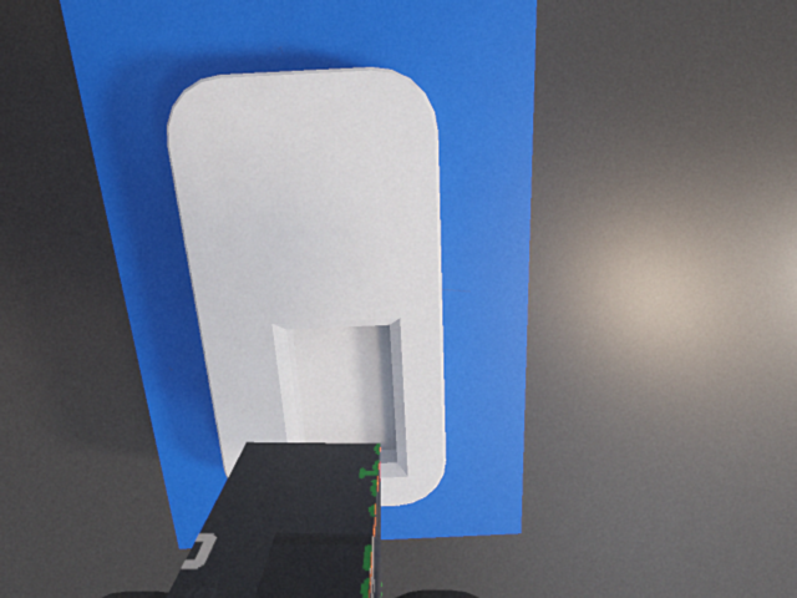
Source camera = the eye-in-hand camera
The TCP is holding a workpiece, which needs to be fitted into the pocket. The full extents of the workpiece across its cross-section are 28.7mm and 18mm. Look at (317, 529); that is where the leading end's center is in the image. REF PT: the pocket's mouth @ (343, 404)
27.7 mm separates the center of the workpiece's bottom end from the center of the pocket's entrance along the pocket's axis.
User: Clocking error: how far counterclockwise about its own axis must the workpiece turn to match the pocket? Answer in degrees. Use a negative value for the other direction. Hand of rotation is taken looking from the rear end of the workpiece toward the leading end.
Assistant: 3

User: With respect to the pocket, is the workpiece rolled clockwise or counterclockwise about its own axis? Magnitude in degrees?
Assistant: 3 degrees clockwise

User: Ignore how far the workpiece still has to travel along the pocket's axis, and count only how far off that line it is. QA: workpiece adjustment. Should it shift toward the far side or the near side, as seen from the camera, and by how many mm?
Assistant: Near side, 4.8 mm

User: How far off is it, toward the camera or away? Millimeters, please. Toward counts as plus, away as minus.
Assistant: -4.8 mm

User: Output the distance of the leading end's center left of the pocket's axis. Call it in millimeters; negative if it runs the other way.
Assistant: 0.4

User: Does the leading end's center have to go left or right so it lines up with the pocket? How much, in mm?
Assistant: 0.4 mm right
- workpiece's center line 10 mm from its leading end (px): (305, 587)
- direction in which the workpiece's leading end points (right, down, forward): [0.01, -0.30, 0.95]
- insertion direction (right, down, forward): [-0.01, -0.31, 0.95]
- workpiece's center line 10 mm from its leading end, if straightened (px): (307, 588)
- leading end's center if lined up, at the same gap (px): (325, 502)
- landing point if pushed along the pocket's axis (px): (337, 425)
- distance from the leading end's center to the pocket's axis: 4.8 mm
